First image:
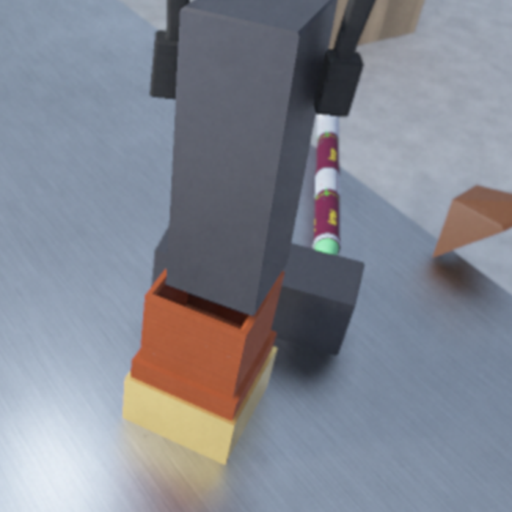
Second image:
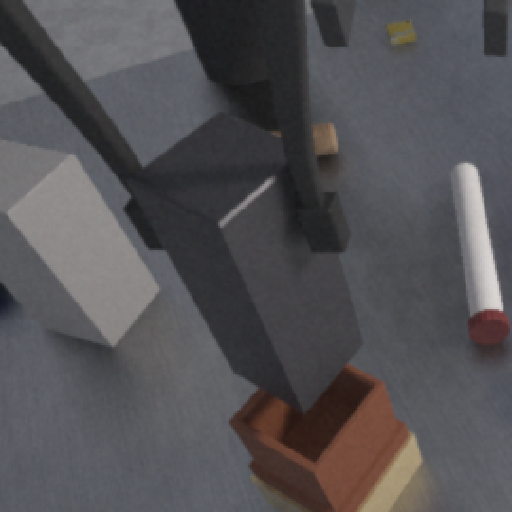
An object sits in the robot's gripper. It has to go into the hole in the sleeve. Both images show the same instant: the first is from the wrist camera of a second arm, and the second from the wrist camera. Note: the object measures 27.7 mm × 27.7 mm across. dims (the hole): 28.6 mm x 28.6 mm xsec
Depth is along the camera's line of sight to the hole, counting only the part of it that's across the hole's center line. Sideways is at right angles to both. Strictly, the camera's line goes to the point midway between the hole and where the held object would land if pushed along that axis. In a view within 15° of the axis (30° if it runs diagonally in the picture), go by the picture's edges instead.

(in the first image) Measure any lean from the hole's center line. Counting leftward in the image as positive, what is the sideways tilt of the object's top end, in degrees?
2°
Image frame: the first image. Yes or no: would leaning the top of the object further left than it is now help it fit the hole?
no
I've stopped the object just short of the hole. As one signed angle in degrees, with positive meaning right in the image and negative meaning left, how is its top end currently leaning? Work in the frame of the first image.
-2°
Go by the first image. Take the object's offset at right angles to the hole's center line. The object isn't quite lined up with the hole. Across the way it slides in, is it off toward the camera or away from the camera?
toward
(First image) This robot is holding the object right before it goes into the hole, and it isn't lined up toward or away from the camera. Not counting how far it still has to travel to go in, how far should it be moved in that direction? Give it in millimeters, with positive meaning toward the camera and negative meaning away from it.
-8 mm
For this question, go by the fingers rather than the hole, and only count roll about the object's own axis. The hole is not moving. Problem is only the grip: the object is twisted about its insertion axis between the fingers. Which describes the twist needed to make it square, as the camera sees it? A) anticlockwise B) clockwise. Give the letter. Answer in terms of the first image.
A
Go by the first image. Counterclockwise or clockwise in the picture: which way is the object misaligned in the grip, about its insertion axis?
clockwise
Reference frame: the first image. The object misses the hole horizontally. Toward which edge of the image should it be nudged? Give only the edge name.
left
